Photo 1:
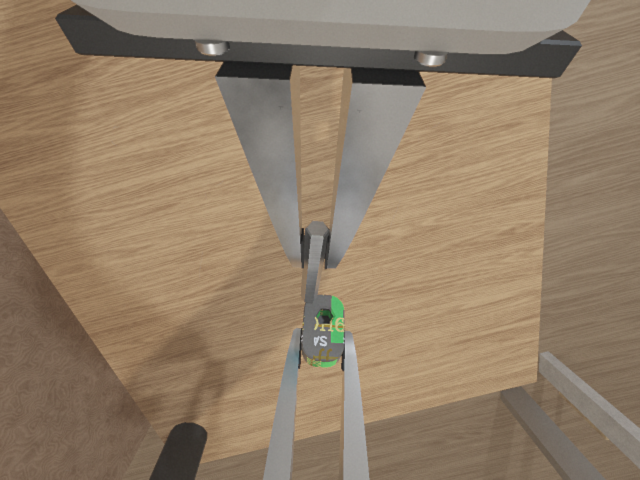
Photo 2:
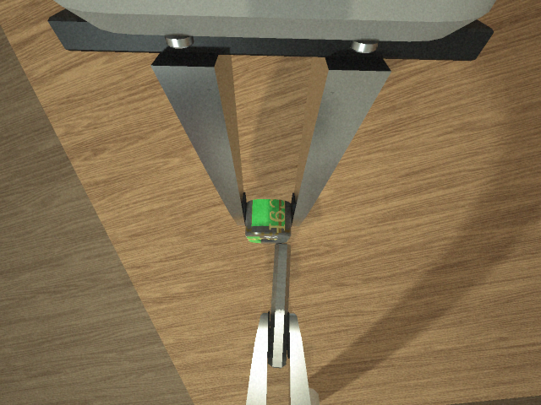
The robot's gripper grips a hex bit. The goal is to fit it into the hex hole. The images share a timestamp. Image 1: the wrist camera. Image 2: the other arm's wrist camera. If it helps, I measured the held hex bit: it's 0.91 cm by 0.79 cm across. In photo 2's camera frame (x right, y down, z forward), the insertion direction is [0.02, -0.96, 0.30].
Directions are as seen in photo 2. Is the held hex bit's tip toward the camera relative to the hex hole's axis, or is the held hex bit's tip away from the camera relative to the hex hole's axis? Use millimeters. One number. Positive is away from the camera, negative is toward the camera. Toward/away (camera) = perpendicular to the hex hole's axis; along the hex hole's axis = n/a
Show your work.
Photo 2: leading end at (283, 244), hex hole at (267, 240)
Photo 1: leading end at (308, 296), hex hole at (324, 315)
Let g be the gap along the axis, d the offset away from photo 2's camera, and s the offset to the right in photo 2
s ≈ 8.7 mm
In photo 2 it looks 1.7 mm out along the axis: 0.99 g + 0.13 d = 1.7
In photo 1 it looks 8.7 mm out along the axis: 0.36 g + 0.92 d - 0.13 s = 8.7
Solving: g = 0.3 mm, d = 10.6 mm
Answer: +10.6
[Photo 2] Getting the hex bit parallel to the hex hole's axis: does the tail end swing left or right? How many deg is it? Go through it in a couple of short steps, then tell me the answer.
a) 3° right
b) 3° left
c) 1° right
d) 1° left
Leading end at (283, 244)
50 mm back along its center line: (277, 343)
If it were straight, that would be at (282, 343)
The difference has a component of 5.0 px left
At about 1.98 px/mm, that's 5.0 / 1.98 = 2.5 mm
Its tail end leans asin(2.5 / 50) = 3° that way, so its leading end points right
Answer: a
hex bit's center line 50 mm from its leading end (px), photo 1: (315, 243)
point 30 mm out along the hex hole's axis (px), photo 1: (328, 289)
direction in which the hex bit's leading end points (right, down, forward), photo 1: [-0.09, 0.59, 0.80]
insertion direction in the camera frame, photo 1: [-0.04, 0.59, 0.80]
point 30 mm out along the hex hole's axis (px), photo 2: (265, 302)
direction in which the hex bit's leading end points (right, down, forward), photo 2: [0.07, -0.95, 0.29]
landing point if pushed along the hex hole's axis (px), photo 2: (283, 243)
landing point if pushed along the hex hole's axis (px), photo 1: (308, 296)
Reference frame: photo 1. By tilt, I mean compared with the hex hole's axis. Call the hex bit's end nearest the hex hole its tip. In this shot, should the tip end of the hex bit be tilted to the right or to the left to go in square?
It should be tilted to the right.
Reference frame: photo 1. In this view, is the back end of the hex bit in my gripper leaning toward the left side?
No
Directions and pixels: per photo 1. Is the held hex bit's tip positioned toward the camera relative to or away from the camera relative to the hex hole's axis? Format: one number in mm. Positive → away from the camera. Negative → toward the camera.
+10.0
